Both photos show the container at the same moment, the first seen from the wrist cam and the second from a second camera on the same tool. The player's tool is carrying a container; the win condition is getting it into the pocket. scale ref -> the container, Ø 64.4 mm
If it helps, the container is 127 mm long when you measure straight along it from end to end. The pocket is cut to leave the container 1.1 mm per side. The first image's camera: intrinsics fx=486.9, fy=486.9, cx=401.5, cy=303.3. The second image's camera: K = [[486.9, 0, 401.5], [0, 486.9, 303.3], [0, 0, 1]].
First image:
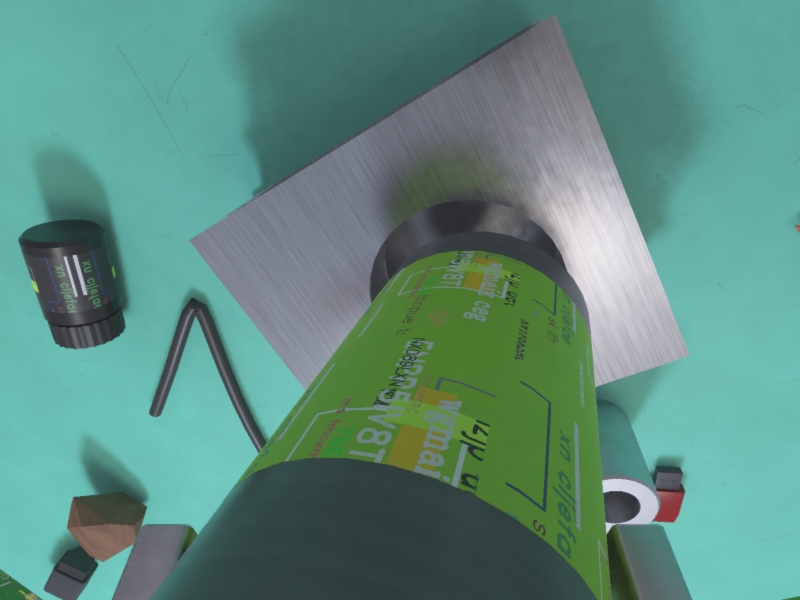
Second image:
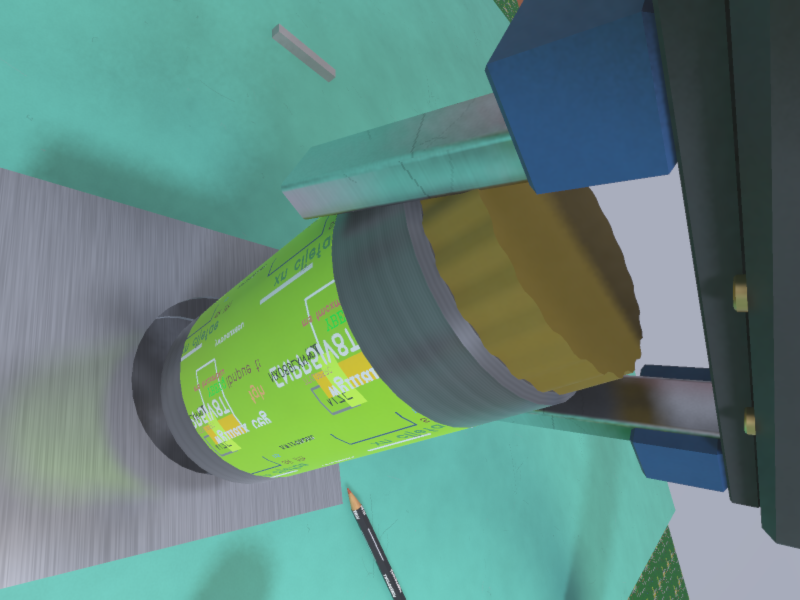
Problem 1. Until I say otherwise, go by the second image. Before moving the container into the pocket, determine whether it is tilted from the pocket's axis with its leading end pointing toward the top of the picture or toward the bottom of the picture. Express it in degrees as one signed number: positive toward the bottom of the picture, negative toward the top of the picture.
6.1
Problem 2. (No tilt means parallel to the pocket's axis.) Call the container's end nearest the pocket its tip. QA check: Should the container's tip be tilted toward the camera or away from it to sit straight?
The tip should be tilted 6.0° toward the camera.
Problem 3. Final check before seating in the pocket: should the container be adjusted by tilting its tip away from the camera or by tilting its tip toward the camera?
It should be adjusted by tilting its tip 6.0° toward the camera.
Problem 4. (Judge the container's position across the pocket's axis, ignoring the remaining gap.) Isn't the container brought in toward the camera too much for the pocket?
No
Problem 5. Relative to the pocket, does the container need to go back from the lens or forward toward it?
Forward toward the lens, 1.2 mm.
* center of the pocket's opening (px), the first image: [466, 296]
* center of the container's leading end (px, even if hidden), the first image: [481, 326]
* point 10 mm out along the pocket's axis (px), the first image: [465, 311]
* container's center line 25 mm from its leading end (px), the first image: [467, 371]
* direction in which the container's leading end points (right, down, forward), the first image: [0.29, -0.45, 0.84]
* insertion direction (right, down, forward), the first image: [0.14, -0.47, 0.87]
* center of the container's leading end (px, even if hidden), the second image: [251, 390]
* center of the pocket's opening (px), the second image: [223, 381]
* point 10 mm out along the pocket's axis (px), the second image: [239, 376]
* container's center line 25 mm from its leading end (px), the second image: [289, 371]
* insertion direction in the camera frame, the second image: [-0.79, 0.28, 0.55]
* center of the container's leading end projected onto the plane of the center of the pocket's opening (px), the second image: [230, 397]
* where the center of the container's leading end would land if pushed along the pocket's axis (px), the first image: [481, 307]
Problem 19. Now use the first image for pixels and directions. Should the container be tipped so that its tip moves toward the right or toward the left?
Its tip should move toward the left.
